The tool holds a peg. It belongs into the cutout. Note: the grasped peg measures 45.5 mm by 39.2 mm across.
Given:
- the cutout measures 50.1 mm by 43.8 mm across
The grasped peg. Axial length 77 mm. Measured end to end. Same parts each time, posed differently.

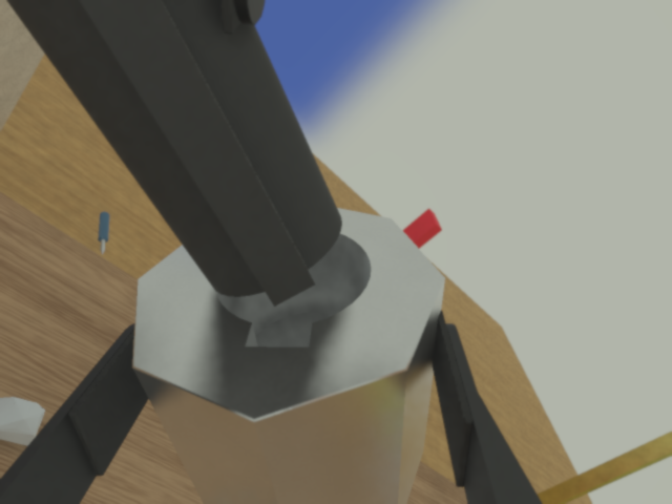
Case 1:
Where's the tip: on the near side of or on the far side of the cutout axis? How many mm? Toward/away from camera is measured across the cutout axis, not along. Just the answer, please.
1 mm to the far side

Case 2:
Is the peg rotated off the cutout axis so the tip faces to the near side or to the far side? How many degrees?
5.8° to the near side

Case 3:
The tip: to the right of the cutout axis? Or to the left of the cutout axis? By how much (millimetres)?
4 mm left

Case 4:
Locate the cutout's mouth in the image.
(293, 269)

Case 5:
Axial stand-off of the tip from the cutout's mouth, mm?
8 mm

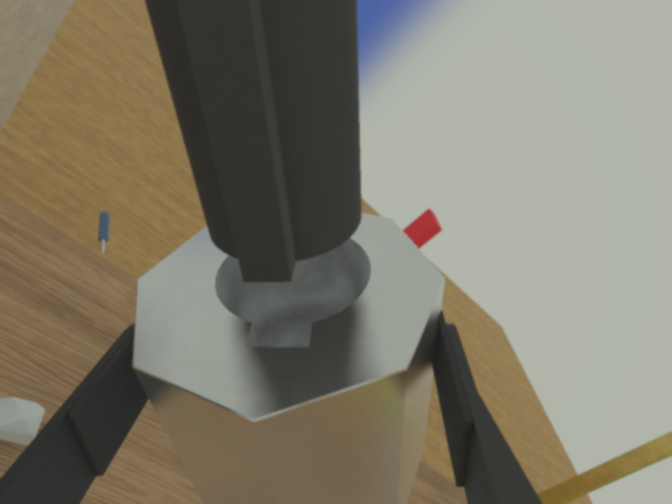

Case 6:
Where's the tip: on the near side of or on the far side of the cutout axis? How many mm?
0 mm

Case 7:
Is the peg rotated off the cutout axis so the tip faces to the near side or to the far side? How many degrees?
0.0°

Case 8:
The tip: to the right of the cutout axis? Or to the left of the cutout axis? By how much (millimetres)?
0 mm

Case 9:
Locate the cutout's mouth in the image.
(293, 269)

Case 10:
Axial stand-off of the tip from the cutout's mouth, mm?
17 mm

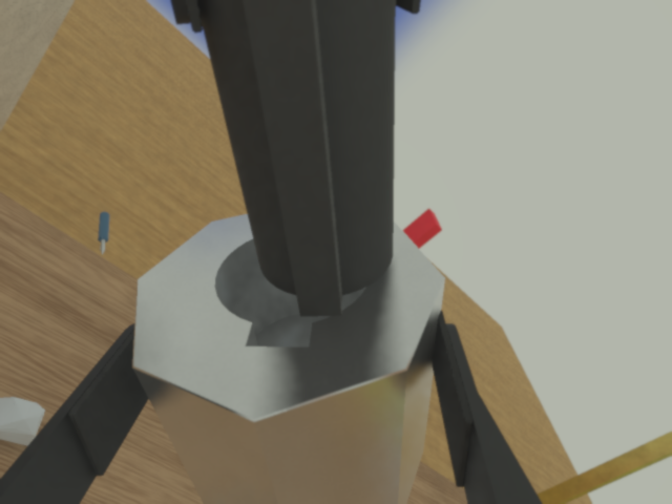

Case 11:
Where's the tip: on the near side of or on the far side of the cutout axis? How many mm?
6 mm to the far side

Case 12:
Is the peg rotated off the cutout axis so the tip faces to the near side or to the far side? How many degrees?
1.5° to the far side

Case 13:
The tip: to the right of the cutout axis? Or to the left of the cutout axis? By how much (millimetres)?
10 mm right

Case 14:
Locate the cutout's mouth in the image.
(293, 269)

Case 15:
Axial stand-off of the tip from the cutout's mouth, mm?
1 mm

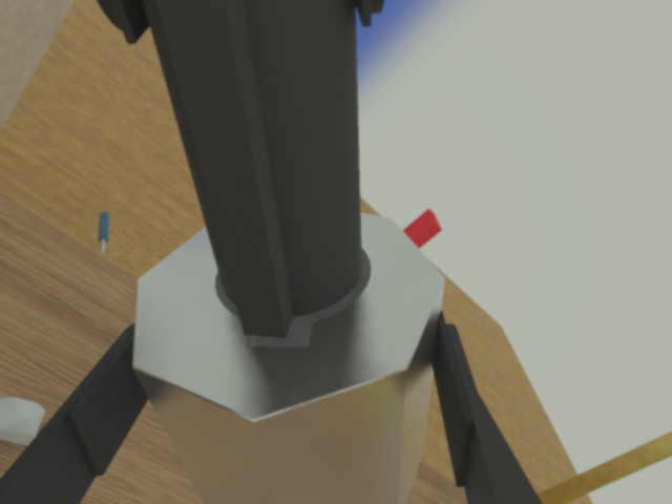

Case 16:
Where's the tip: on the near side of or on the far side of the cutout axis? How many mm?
0 mm

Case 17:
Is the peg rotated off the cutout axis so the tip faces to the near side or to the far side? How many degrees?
0.0°

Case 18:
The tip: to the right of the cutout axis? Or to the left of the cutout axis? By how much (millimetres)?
0 mm

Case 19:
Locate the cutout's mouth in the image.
(293, 269)

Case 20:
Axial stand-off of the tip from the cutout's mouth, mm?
1 mm

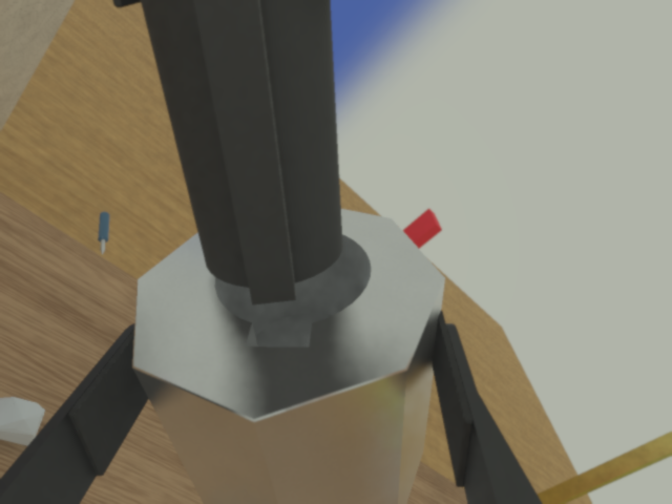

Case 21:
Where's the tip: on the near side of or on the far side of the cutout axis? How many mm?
6 mm to the far side

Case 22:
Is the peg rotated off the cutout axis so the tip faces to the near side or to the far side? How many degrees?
5.2° to the near side

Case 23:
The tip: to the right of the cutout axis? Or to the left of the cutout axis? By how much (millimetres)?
4 mm left

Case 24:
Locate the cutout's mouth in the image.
(293, 269)

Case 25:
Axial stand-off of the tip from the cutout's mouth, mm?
4 mm

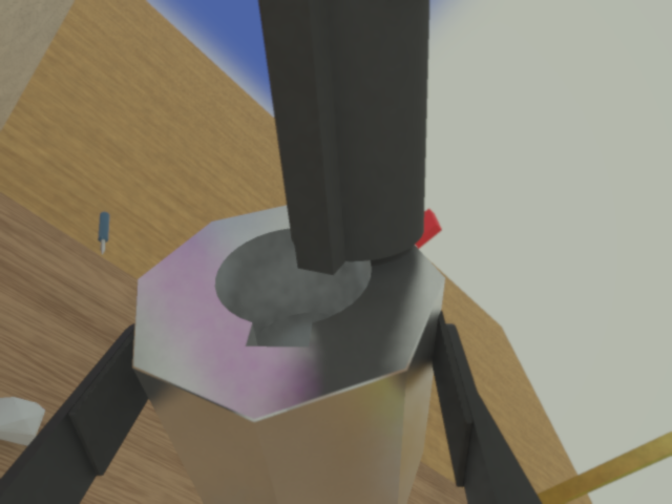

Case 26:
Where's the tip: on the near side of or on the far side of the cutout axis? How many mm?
10 mm to the far side

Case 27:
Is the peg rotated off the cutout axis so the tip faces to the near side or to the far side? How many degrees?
7.5° to the near side

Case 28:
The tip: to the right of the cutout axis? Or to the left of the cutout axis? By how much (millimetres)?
19 mm right

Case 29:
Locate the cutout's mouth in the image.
(293, 269)

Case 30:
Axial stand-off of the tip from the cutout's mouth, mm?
5 mm

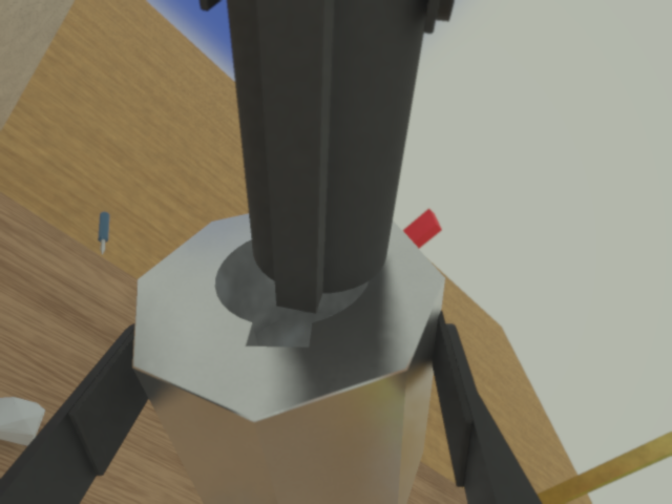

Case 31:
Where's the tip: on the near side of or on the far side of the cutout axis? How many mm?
7 mm to the far side

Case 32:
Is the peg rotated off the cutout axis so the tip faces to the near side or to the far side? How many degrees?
5.2° to the far side

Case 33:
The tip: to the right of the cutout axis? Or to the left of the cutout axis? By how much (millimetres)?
8 mm right

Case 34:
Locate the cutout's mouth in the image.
(293, 269)

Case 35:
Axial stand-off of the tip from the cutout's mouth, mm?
3 mm
